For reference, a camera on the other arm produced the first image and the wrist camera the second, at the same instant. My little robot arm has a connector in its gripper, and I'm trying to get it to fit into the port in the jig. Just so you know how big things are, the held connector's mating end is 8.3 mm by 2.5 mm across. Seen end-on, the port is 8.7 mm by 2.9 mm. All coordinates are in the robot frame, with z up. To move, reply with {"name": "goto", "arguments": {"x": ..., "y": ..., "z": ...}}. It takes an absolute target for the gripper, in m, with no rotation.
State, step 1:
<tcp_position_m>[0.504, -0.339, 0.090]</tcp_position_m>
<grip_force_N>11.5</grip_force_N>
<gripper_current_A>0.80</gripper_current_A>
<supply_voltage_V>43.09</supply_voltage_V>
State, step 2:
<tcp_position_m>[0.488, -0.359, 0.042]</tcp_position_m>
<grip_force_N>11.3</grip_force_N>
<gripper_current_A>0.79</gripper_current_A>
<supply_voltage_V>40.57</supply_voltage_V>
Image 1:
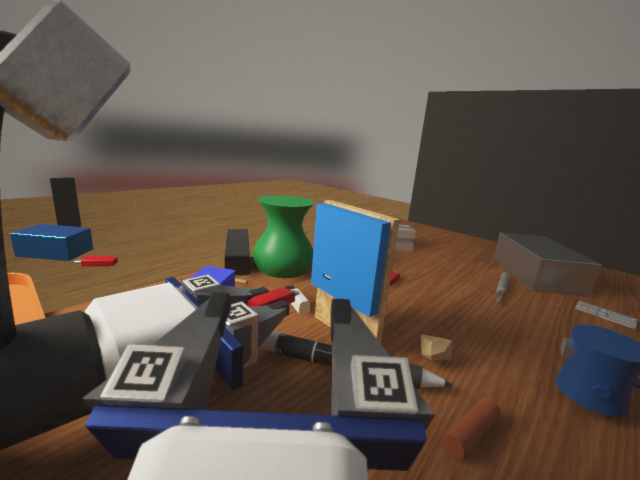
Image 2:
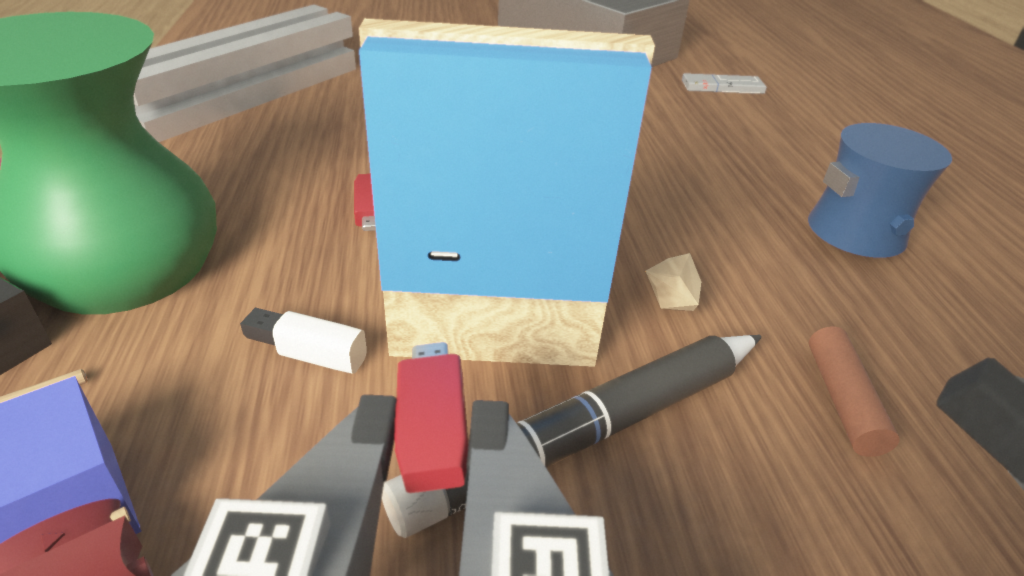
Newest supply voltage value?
40.57 V
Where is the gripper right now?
[0.488, -0.359, 0.042]
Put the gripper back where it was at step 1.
{"name": "goto", "arguments": {"x": 0.504, "y": -0.339, "z": 0.090}}
